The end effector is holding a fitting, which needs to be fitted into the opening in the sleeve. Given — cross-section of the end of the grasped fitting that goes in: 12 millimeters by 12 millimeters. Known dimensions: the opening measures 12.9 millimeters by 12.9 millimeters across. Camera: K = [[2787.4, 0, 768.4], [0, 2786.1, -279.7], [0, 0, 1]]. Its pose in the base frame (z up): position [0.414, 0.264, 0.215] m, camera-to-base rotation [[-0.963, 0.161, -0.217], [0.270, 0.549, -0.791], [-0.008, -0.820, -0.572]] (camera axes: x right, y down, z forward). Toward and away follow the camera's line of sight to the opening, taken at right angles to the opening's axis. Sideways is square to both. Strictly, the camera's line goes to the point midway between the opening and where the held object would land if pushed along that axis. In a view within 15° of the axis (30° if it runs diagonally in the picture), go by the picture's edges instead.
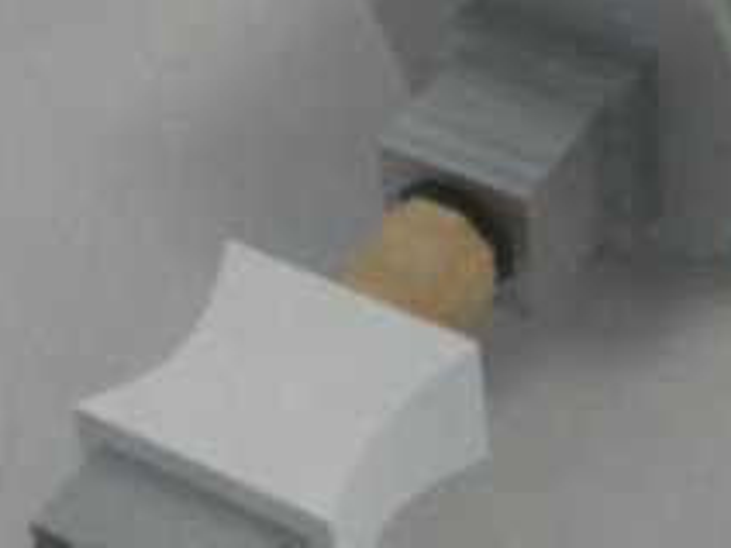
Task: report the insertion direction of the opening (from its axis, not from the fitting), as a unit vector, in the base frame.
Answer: [-0.69, -0.72, 0.00]
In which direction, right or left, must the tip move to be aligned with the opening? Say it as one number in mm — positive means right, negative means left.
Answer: 0.0
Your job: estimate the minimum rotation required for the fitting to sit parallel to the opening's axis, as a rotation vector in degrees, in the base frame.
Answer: [0, 0, 0]
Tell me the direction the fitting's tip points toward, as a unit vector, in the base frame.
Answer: [-0.69, -0.72, 0.00]
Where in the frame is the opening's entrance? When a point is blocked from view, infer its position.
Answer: (456, 233)
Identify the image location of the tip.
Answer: (443, 249)
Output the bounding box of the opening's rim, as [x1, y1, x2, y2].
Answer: [398, 178, 514, 288]
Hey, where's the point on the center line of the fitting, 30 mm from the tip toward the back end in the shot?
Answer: (252, 471)
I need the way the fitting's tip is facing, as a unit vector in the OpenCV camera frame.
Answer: [0.47, -0.51, 0.72]
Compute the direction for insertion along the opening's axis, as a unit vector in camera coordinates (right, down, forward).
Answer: [0.47, -0.51, 0.72]
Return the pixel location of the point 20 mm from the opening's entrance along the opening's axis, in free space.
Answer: (334, 375)
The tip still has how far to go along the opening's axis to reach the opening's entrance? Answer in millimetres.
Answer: 2.3 mm
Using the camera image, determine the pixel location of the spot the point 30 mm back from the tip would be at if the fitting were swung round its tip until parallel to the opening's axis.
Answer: (252, 471)
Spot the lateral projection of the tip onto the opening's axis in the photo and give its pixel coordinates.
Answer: (443, 249)
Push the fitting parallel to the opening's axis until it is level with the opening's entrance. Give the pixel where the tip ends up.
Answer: (456, 233)
